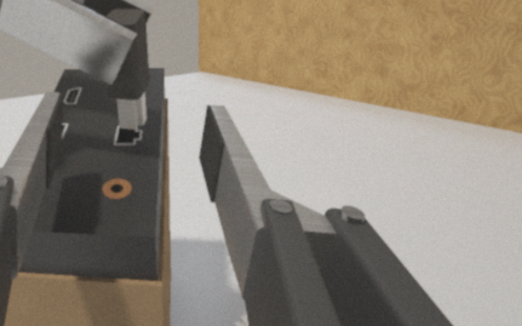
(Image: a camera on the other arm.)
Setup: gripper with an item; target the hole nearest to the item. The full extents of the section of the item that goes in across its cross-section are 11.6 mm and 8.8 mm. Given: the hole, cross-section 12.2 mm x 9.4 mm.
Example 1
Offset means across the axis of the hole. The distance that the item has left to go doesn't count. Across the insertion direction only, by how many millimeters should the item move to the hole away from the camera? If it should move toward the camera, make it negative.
+1.7 mm

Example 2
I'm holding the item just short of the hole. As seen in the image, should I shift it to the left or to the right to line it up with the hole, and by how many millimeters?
To the left, 2.8 mm

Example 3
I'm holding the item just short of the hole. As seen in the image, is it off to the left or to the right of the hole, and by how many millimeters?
To the right, 2.8 mm

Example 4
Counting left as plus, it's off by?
-2.8 mm

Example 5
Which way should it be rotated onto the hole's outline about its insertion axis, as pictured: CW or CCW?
CCW
